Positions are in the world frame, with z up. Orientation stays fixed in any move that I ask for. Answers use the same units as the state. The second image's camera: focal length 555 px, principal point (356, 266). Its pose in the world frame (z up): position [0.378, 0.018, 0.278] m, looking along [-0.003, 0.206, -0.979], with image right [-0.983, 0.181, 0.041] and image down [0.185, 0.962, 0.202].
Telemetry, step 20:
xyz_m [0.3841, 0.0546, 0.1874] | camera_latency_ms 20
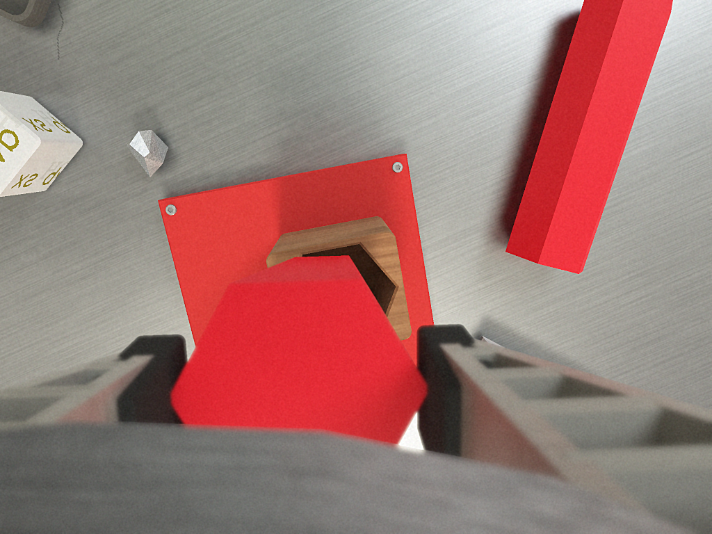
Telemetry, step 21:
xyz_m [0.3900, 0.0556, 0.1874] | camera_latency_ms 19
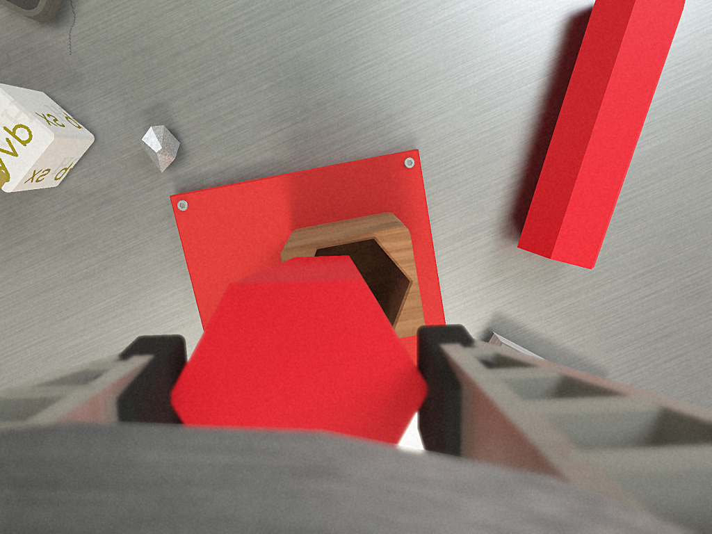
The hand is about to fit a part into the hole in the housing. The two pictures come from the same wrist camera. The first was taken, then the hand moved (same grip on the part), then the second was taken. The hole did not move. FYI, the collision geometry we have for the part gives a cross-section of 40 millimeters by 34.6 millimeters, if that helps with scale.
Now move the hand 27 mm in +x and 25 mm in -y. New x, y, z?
[0.4170, 0.0306, 0.1874]
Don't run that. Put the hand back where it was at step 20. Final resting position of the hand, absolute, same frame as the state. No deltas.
[0.3841, 0.0546, 0.1874]
